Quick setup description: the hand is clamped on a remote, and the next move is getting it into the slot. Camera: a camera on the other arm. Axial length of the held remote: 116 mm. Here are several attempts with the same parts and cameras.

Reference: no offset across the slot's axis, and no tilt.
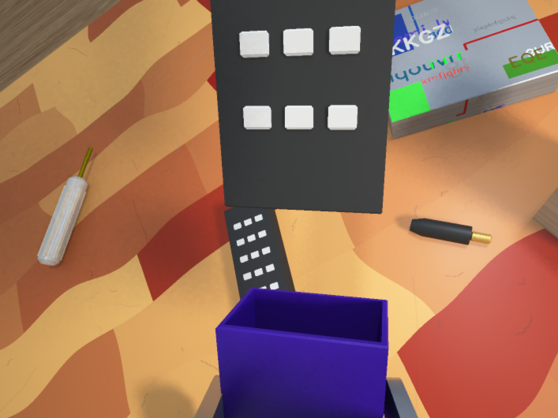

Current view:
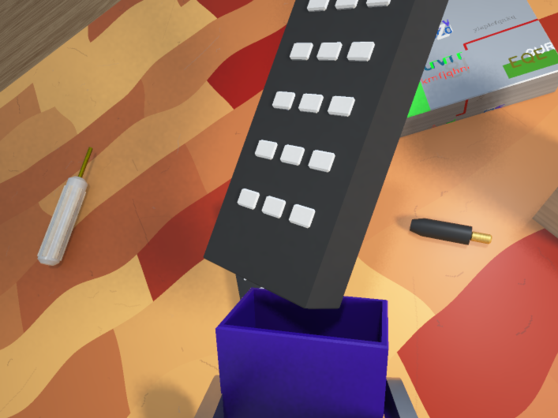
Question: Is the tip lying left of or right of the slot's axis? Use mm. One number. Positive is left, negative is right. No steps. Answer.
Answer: +9.1
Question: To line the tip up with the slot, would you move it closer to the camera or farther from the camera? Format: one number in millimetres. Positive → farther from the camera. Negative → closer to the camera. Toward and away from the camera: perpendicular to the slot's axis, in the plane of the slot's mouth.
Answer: -2.6
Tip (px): (269, 283)
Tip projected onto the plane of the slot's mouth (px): (270, 308)

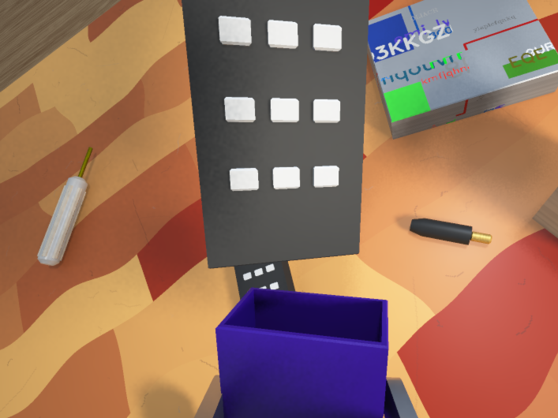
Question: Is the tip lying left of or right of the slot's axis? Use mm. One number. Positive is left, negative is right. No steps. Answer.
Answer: +6.0
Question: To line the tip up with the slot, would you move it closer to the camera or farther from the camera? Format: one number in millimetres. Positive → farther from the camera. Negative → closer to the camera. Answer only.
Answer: -0.8
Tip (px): (281, 249)
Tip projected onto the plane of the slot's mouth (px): (282, 311)

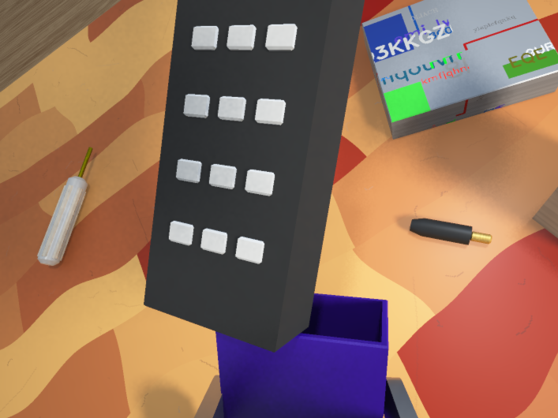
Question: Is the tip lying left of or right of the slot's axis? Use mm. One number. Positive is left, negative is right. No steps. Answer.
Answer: +17.9
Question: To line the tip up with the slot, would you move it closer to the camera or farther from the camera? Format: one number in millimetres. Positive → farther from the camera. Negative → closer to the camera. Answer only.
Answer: +5.2
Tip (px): (227, 317)
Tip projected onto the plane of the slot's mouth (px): (228, 329)

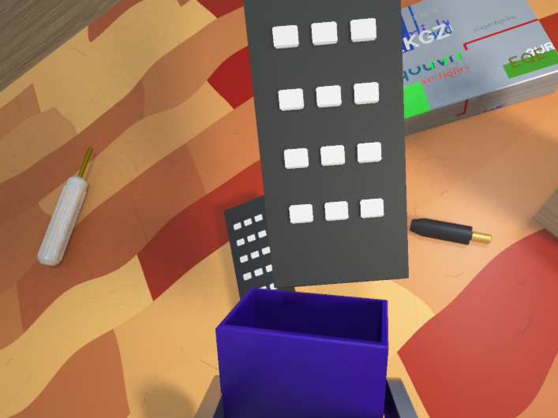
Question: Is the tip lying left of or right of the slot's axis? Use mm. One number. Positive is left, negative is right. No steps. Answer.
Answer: -7.4
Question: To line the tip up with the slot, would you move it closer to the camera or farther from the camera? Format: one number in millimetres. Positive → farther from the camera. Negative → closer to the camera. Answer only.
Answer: -8.1
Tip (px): (339, 274)
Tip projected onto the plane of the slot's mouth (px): (338, 297)

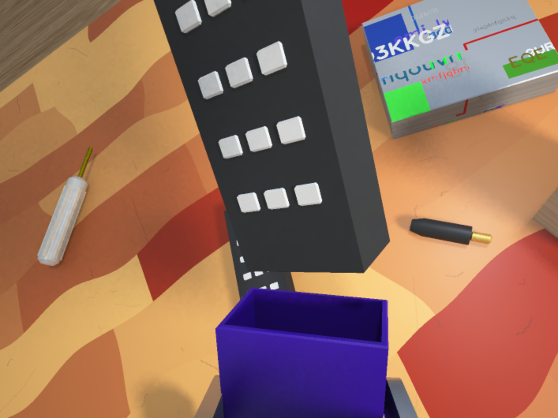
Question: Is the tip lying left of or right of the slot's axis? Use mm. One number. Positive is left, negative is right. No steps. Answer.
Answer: -1.9
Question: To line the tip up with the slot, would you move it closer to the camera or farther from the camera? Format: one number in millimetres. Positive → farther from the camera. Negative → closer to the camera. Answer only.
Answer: -3.4
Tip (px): (316, 257)
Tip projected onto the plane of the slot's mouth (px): (316, 305)

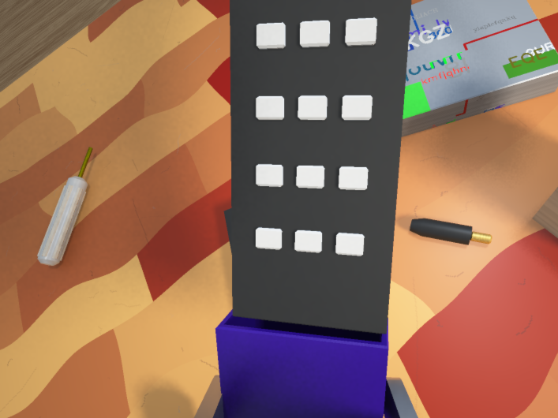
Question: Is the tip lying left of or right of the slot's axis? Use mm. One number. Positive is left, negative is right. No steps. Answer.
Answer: -1.2
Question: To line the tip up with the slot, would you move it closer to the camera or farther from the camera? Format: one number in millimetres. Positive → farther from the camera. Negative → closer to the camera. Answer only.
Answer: +5.2
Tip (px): (313, 311)
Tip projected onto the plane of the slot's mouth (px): (313, 323)

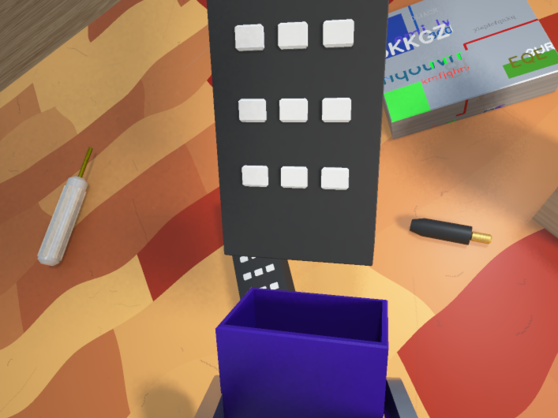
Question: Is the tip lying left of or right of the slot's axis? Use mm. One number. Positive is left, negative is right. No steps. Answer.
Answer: +1.1
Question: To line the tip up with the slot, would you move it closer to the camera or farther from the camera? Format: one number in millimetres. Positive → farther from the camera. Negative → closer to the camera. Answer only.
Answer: -0.8
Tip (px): (303, 249)
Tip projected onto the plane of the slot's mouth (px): (303, 310)
